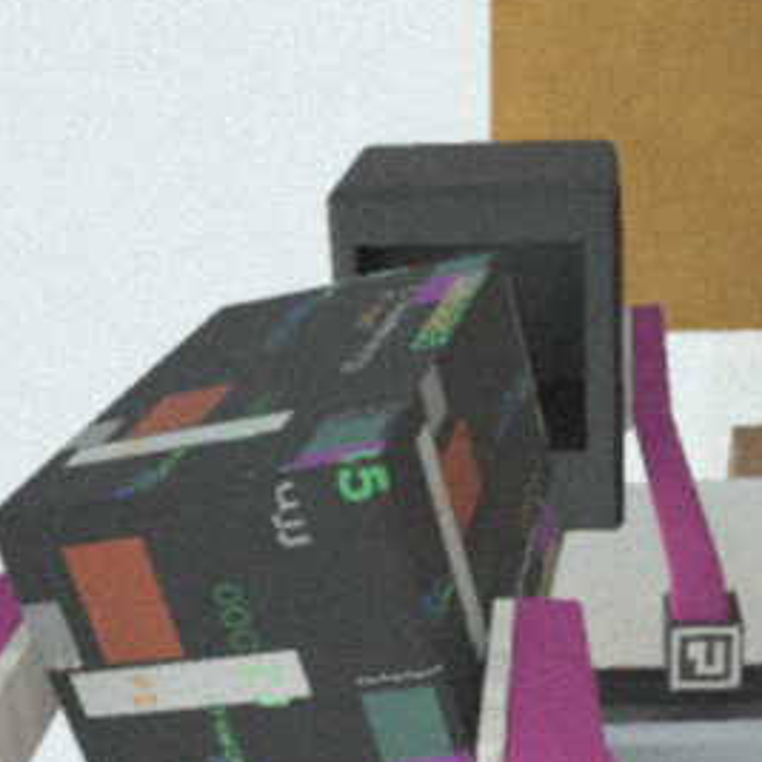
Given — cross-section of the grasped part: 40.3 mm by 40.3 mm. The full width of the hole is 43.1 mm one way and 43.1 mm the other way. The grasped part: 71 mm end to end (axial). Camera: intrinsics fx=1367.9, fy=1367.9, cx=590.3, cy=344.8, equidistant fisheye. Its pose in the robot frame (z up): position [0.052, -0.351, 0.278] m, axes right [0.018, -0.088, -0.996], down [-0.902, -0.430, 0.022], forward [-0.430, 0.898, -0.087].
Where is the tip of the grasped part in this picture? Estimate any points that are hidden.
[395, 413]
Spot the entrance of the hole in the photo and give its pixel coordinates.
[473, 351]
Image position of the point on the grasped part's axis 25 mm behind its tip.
[351, 486]
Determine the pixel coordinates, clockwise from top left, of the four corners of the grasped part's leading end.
[232, 309], [495, 256], [559, 516], [307, 554]
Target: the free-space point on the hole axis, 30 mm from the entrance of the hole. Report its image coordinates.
[460, 411]
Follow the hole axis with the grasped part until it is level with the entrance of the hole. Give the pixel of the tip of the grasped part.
[443, 267]
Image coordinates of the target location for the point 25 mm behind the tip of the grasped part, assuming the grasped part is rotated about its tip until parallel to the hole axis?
[370, 492]
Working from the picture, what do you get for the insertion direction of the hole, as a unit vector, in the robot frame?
[-0.10, 0.99, -0.08]
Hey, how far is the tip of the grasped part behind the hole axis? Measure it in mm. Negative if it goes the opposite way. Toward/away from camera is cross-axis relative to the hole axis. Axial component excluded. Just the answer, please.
-14.8
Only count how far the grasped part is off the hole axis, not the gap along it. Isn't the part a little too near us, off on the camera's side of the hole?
Yes
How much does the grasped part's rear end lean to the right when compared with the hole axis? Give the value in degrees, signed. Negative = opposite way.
-5
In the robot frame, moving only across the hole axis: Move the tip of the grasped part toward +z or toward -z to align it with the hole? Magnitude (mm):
5.3 mm -z
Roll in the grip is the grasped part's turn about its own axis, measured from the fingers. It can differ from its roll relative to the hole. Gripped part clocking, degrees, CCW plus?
+14°
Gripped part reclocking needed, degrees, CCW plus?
-14°
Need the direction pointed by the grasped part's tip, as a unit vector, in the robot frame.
[-0.12, 0.98, -0.17]
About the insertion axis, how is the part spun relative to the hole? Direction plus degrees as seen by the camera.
CCW 11°
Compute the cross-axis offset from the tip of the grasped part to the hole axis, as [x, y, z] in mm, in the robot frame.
[-16.7, -2.1, -5.3]
